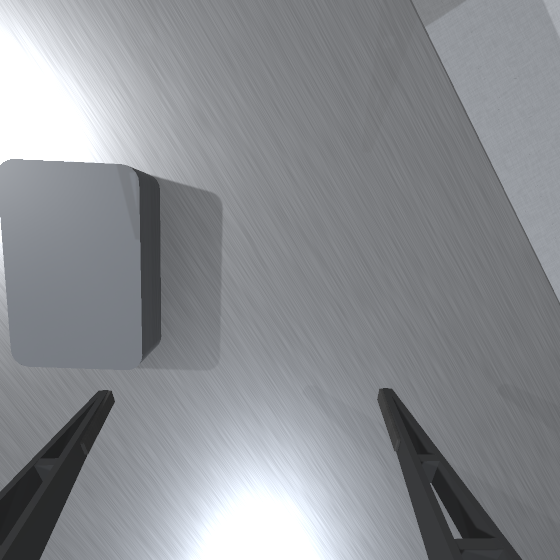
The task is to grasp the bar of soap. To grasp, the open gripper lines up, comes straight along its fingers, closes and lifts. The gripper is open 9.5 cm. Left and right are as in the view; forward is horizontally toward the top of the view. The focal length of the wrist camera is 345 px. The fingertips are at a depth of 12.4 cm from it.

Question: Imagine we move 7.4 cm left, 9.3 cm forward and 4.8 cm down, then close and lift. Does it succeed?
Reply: No

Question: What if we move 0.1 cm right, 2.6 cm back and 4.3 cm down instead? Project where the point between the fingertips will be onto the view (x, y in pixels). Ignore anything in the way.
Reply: (255, 401)

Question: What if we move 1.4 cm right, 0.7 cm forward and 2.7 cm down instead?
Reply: (282, 348)

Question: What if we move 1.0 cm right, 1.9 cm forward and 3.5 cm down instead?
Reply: (274, 318)
